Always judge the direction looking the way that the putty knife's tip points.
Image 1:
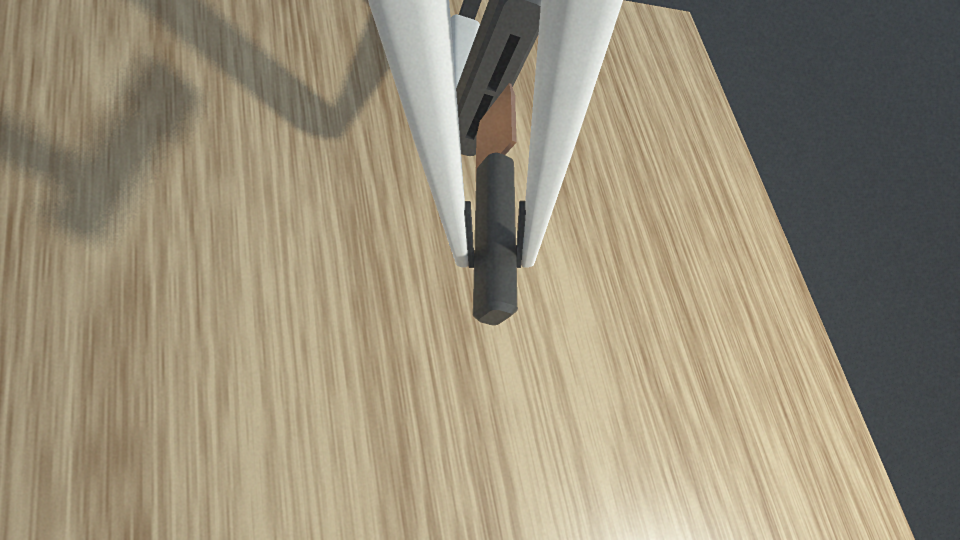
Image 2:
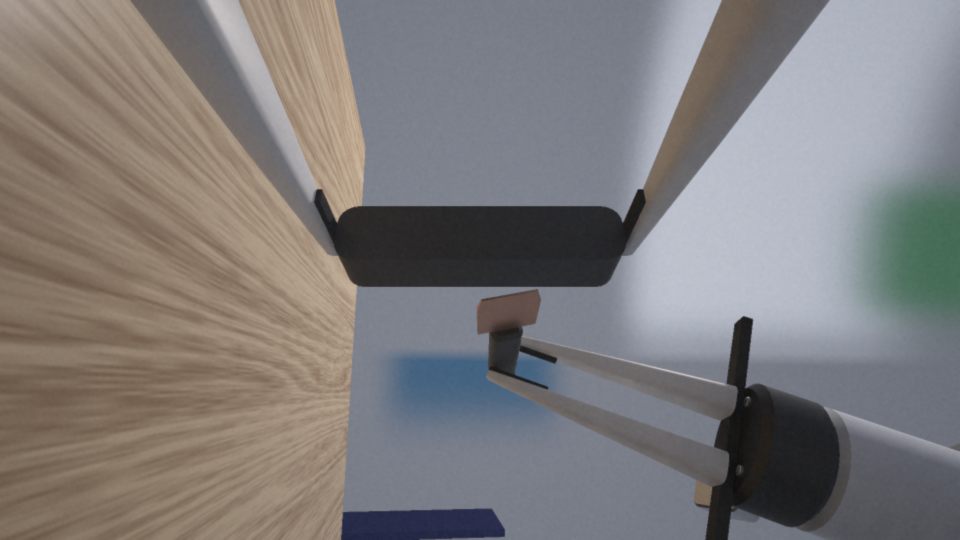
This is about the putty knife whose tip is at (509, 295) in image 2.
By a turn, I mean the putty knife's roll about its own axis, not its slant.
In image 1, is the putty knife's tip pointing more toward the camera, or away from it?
away
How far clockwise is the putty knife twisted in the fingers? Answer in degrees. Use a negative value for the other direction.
32
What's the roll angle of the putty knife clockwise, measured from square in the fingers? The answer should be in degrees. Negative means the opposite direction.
32
